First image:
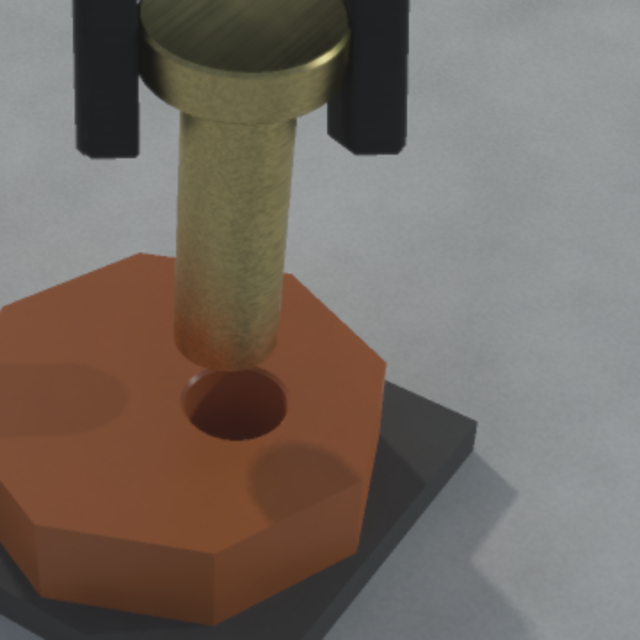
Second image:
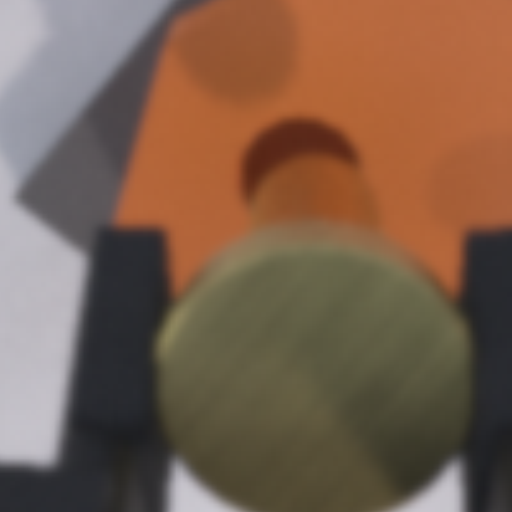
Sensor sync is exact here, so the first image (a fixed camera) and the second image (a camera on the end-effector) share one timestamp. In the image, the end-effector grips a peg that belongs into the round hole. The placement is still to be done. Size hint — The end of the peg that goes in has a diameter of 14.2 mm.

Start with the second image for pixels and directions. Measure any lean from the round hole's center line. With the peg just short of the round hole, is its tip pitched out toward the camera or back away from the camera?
Back away from the camera
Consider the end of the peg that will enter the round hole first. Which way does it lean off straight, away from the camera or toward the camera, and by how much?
Away from the camera, 2°
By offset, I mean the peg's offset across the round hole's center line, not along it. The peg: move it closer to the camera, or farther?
Closer
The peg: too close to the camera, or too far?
Too far
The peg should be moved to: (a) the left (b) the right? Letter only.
a
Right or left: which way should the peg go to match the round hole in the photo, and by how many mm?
Left, 1 mm
